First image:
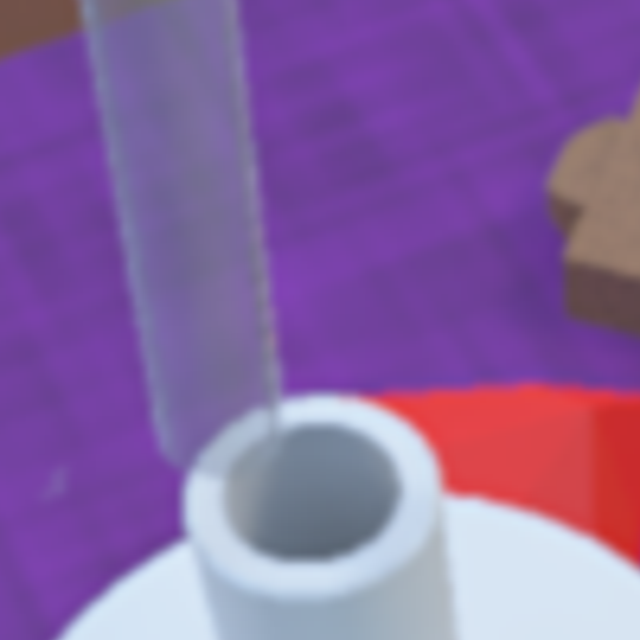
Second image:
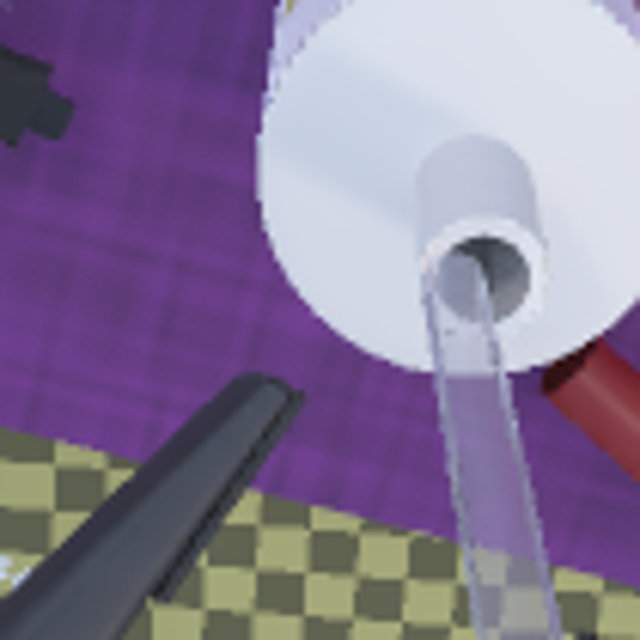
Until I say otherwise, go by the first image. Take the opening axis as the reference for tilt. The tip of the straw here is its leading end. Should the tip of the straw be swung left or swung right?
It should be swung right.

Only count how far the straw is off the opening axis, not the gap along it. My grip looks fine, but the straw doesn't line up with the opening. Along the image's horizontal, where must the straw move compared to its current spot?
To the right of it.

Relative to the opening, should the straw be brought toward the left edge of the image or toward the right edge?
It should be brought toward the right edge.
